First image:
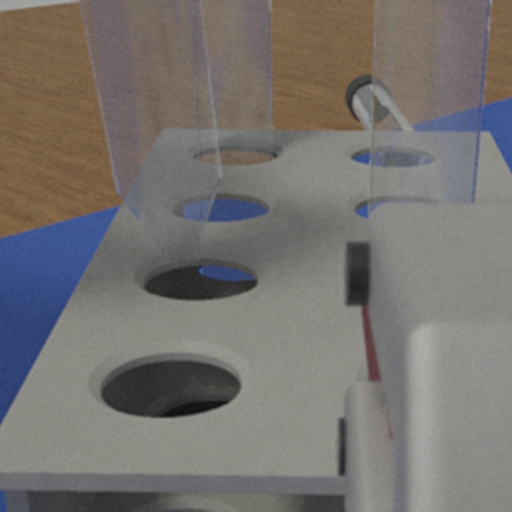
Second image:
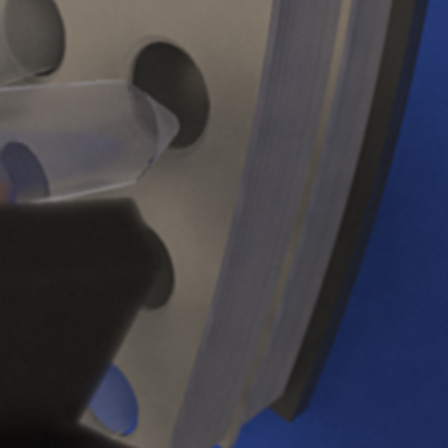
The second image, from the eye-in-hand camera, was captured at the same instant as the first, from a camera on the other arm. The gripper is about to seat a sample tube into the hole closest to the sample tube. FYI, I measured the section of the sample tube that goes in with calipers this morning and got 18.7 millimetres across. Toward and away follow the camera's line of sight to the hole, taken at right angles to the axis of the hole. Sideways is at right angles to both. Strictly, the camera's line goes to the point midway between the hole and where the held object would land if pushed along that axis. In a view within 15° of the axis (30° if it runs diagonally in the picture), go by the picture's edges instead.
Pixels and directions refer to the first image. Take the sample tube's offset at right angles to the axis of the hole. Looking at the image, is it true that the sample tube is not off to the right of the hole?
Yes
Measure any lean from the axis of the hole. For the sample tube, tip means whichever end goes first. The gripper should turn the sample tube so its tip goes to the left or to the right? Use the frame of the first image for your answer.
So the tip goes to the left.
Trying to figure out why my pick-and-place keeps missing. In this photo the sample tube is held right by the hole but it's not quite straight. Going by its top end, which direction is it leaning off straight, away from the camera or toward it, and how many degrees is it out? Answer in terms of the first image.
Toward the camera, 13°
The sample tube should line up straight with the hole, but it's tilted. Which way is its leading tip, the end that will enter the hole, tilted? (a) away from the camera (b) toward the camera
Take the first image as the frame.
a
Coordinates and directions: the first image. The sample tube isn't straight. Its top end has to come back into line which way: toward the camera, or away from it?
away
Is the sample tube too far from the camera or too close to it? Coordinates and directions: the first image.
Too far from the camera, by 4.2 mm.
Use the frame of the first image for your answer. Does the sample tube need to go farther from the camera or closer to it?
Closer to the camera, by 4.2 mm.
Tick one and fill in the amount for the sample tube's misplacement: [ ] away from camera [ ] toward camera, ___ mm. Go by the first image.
Away from camera, 4.2 mm
